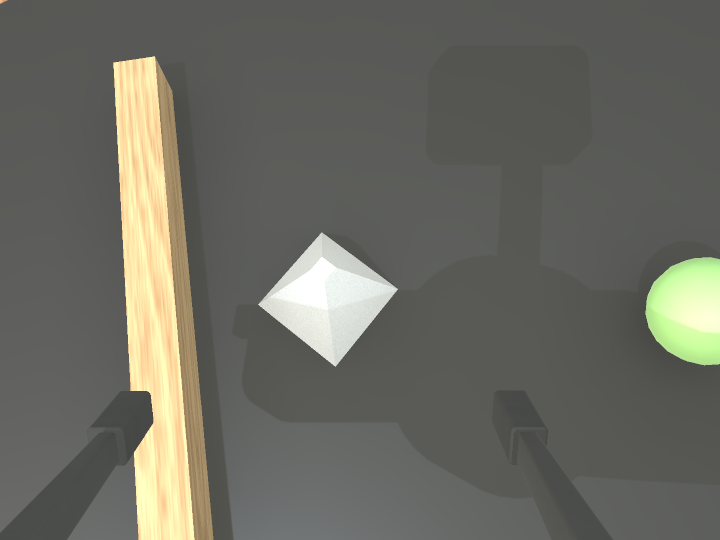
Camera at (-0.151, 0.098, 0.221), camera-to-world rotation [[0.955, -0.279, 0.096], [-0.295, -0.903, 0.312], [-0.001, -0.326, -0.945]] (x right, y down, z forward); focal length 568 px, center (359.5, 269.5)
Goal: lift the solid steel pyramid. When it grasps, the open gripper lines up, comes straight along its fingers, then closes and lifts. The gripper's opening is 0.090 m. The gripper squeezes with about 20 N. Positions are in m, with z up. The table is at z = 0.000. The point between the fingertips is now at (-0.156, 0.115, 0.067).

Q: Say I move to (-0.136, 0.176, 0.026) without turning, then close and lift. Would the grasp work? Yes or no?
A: No

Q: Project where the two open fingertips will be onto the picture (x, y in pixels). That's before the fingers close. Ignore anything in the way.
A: (213, 241) and (457, 241)

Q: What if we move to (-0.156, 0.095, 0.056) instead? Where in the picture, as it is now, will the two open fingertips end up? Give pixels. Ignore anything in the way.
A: (180, 483) and (510, 483)

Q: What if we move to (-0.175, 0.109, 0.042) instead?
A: (124, 456) and (423, 456)

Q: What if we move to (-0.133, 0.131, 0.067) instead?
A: (223, 326) and (546, 326)

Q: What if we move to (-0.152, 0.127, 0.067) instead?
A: (160, 359) and (491, 358)

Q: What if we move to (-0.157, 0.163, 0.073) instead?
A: (111, 239) and (430, 238)

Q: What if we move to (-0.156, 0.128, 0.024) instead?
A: (189, 383) and (451, 383)

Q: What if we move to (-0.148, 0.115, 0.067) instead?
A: (181, 398) and (519, 398)

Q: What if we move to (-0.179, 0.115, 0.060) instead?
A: (79, 434) and (409, 434)
